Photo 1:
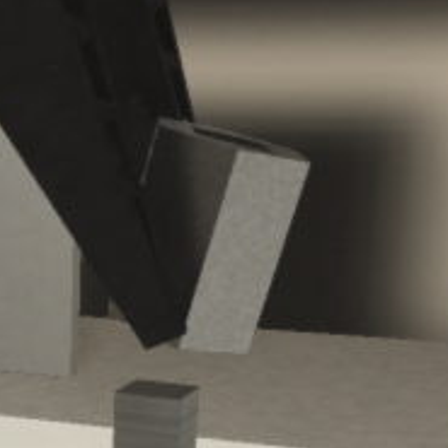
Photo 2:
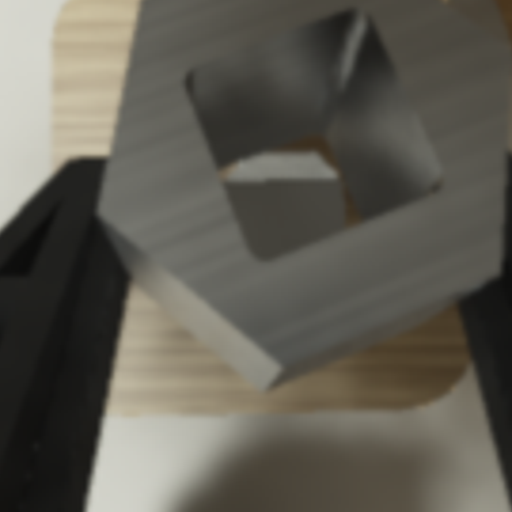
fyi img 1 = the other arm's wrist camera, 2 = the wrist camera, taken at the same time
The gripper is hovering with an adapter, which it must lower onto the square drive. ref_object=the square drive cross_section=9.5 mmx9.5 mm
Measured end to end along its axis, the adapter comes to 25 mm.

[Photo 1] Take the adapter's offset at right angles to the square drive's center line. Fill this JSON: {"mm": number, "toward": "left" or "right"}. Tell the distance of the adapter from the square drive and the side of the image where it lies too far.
{"mm": 2, "toward": "right"}

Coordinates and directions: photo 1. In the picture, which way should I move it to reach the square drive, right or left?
left

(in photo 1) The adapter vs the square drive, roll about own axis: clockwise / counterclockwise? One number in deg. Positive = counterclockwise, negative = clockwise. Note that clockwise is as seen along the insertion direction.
20

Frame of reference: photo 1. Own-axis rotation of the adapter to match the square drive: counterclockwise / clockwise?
clockwise

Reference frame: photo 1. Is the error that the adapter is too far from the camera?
No

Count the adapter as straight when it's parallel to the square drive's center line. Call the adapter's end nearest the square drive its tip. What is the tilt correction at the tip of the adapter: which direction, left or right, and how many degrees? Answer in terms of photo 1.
Right, 13°

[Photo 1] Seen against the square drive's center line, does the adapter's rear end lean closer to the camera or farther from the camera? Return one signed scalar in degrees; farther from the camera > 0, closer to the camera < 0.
-8

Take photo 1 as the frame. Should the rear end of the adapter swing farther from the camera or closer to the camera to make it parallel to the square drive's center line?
farther
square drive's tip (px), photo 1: (157, 389)
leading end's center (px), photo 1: (176, 324)
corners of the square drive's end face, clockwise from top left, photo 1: (113, 392), (136, 379), (200, 386), (180, 400)
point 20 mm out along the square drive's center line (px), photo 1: (163, 244)
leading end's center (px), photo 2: (284, 223)
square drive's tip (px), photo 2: (282, 243)
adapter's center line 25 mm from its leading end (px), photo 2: (311, 130)
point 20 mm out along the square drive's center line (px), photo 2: (281, 280)
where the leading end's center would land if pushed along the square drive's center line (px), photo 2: (284, 212)
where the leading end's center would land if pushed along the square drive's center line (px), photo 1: (172, 391)
